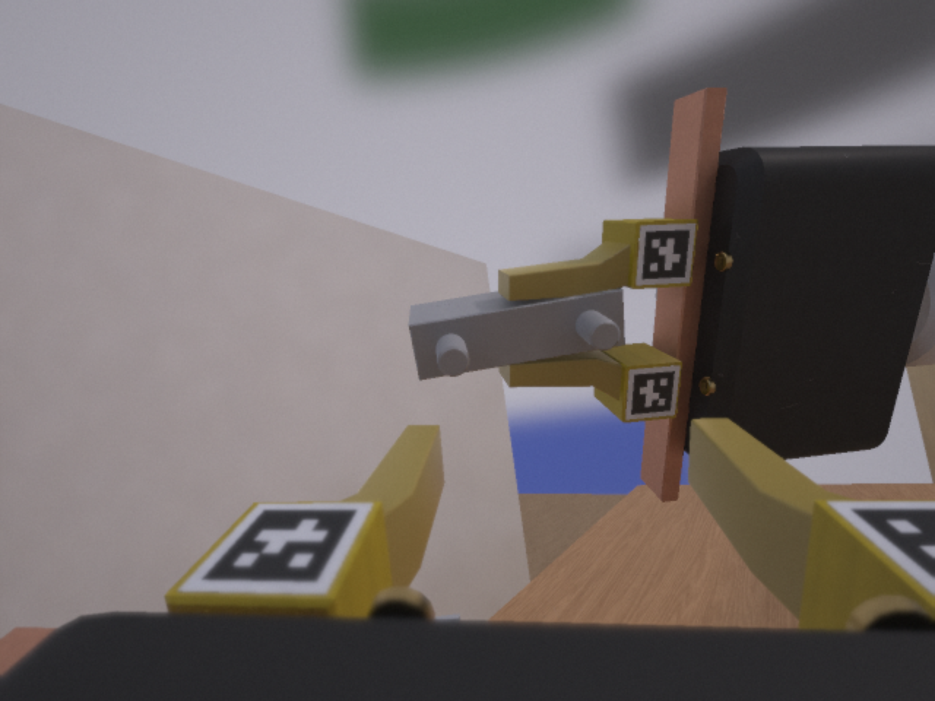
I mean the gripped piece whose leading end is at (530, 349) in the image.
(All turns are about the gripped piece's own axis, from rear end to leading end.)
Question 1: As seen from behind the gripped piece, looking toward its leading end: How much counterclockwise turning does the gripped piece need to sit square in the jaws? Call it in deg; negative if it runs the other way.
+7

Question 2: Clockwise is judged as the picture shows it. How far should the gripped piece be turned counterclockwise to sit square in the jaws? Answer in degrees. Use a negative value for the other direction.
-7
